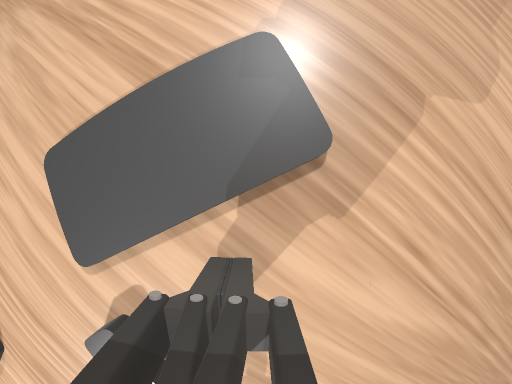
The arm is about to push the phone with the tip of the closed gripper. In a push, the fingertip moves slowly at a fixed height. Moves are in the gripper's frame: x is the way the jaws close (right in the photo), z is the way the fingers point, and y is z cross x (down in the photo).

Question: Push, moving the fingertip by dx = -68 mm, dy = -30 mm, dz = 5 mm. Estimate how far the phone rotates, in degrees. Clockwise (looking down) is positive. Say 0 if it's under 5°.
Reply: 21
